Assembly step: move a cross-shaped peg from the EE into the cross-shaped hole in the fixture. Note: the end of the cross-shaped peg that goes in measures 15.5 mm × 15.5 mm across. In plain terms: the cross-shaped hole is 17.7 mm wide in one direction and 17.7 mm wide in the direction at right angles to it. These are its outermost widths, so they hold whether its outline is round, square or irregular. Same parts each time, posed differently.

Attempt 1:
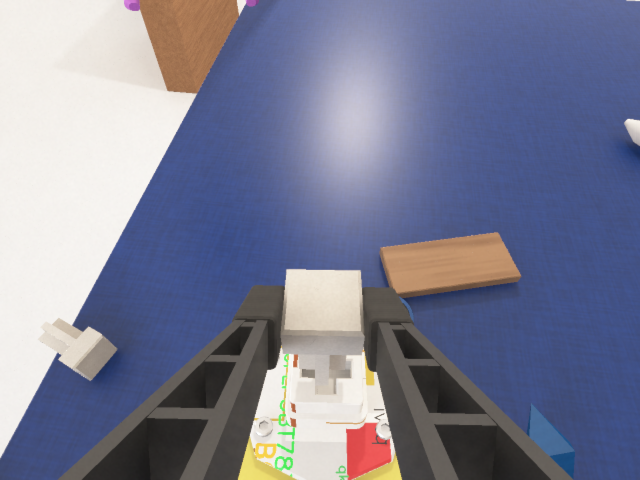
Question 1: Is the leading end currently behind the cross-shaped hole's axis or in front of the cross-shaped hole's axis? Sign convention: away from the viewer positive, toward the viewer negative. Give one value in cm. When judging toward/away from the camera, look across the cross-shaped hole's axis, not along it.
-0.07
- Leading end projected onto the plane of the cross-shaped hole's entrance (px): (322, 370)
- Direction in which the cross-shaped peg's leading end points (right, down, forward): [0.00, 0.69, 0.73]

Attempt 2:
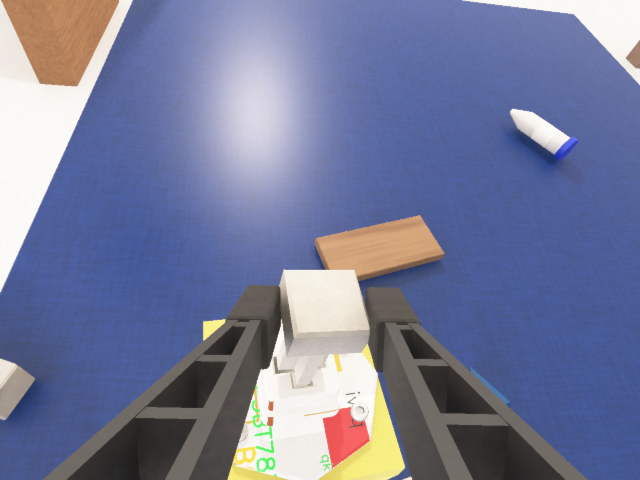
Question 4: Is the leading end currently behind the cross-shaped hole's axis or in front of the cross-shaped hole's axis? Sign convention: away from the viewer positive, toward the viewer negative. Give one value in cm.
-0.18
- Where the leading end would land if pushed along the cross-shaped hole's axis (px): (299, 366)
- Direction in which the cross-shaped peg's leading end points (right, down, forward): [-0.24, 0.67, 0.71]

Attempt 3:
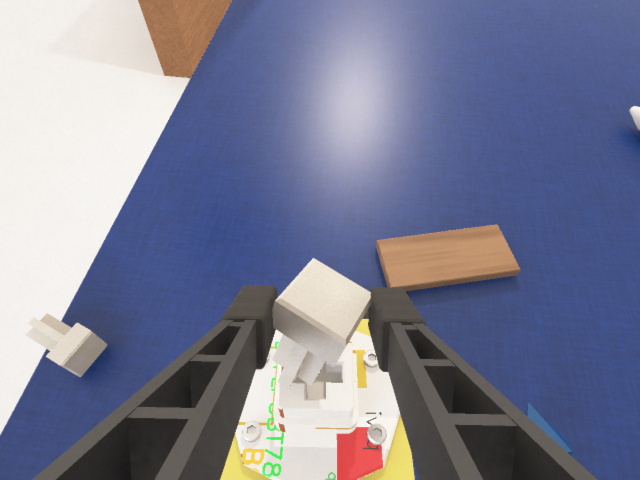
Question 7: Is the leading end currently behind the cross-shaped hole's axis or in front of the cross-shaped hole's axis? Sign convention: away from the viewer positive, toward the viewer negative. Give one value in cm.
0.09
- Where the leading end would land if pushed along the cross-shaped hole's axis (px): (295, 371)
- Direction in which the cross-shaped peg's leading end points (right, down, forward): [-0.29, 0.72, 0.63]

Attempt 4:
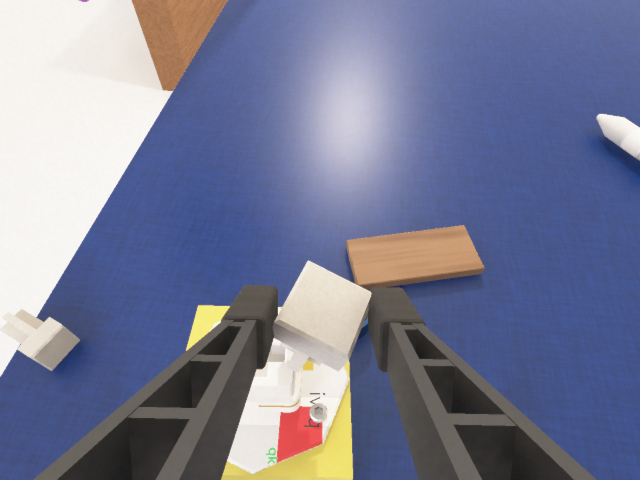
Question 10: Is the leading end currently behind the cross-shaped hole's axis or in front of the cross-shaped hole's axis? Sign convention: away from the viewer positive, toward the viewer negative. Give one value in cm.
-0.37
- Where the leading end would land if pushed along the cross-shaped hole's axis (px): (302, 354)
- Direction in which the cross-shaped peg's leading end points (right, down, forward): [-0.22, 0.54, 0.81]

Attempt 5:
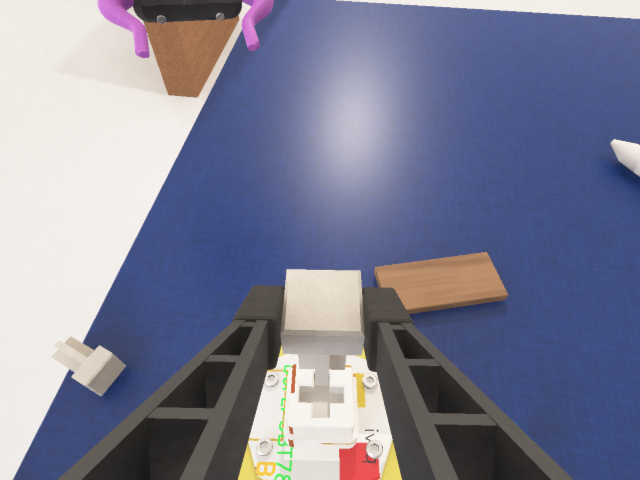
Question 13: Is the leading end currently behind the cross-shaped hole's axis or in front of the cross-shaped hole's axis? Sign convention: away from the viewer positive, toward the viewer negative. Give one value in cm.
0.00
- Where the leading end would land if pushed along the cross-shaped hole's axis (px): (321, 393)
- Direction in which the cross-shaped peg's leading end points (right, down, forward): [0.00, 0.69, 0.73]

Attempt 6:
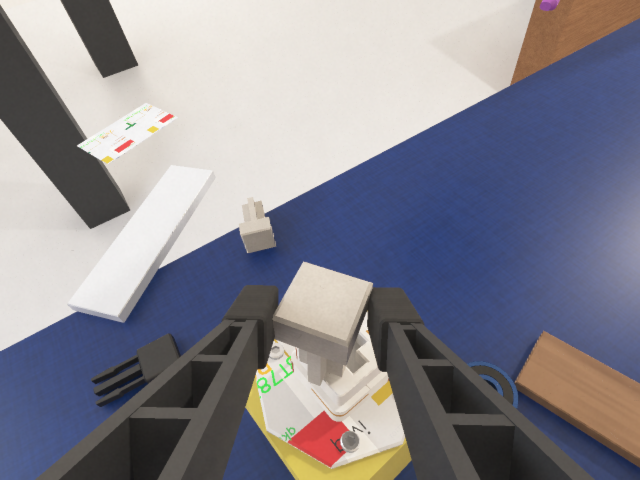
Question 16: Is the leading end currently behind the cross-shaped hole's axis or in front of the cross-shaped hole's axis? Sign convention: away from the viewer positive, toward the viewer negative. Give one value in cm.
-0.61
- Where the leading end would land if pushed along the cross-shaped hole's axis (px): (322, 363)
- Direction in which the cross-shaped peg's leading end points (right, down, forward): [0.00, 0.69, 0.73]

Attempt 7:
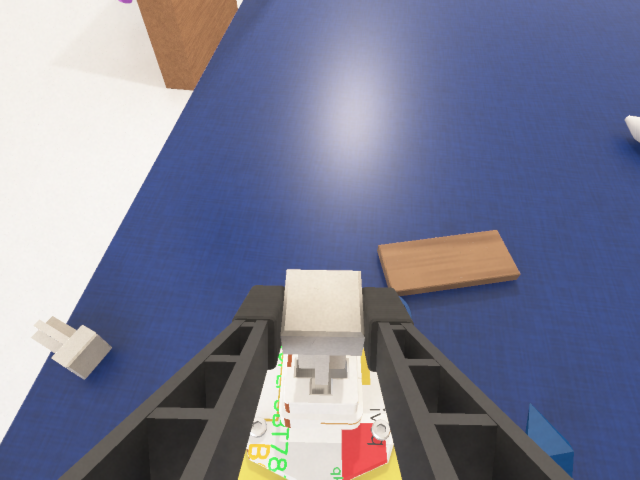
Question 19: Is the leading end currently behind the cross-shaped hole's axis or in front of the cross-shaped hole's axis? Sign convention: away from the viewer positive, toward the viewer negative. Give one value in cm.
0.09
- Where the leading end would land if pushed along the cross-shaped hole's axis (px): (321, 365)
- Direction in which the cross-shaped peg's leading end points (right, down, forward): [-0.01, 0.68, 0.73]

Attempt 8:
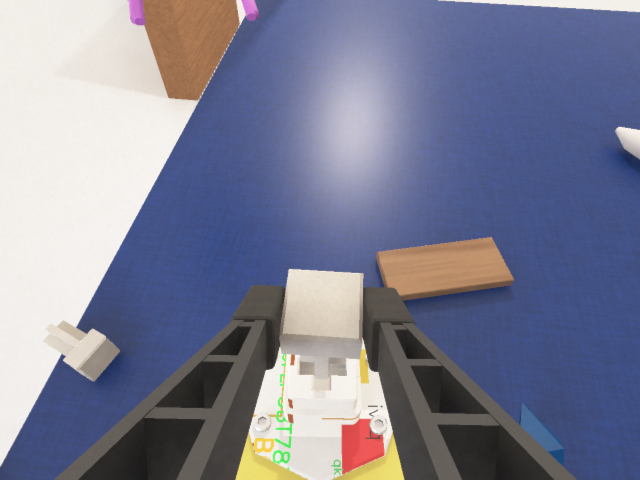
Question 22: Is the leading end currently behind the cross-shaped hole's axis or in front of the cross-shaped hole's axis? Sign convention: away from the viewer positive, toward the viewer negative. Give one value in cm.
-0.18
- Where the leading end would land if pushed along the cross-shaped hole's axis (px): (322, 370)
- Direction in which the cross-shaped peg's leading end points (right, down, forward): [0.01, 0.62, 0.78]
